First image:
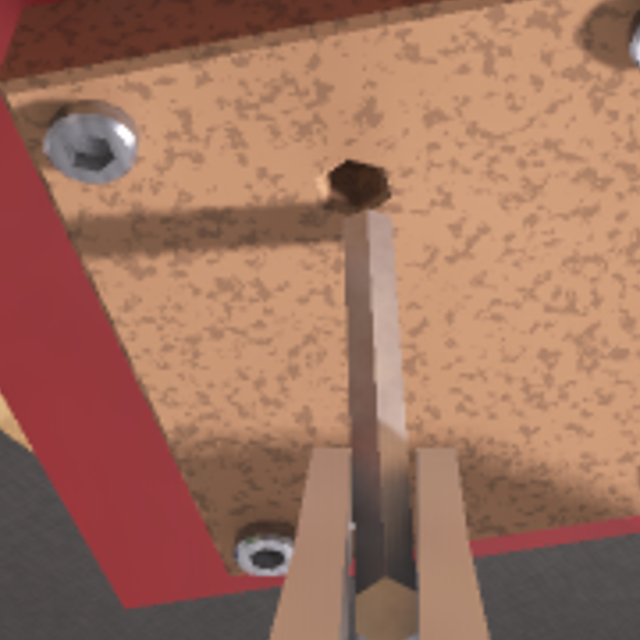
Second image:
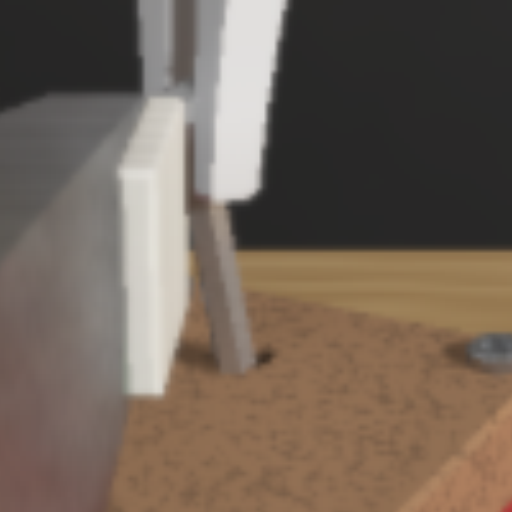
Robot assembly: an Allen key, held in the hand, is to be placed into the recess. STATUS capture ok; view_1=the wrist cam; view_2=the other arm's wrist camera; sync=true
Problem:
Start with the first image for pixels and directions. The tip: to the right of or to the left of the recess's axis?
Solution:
Right
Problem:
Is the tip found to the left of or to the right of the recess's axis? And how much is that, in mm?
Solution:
Right, 1.0 mm
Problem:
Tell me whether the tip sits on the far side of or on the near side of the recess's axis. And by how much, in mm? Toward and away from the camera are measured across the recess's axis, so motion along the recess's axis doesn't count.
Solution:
Far side, 3.2 mm
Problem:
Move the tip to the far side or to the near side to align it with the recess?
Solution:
Near side
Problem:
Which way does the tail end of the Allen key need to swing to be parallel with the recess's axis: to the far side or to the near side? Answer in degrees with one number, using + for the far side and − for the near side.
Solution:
-9
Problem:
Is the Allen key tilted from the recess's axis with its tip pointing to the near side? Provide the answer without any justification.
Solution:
Yes
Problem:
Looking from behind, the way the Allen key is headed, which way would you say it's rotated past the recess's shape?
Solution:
Clockwise.
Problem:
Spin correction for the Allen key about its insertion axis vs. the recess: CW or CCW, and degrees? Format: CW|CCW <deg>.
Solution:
CCW 11
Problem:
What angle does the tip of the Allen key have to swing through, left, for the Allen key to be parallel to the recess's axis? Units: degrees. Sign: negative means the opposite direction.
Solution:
-1
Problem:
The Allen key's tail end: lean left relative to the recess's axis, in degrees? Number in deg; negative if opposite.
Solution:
-1
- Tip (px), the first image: (367, 224)
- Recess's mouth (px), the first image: (353, 188)
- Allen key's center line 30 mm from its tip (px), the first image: (386, 614)
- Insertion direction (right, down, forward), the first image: [-0.04, -0.59, 0.81]
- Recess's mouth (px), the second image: (250, 354)
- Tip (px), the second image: (235, 364)
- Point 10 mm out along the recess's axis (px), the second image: (244, 268)
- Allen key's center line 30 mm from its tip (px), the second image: (186, 109)
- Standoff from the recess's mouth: 0.4 mm
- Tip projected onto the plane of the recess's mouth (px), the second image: (236, 368)
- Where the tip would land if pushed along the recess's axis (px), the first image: (367, 220)
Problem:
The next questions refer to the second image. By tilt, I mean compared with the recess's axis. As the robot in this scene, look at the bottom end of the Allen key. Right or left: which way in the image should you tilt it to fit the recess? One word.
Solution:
left
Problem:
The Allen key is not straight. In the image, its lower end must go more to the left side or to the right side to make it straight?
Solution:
left
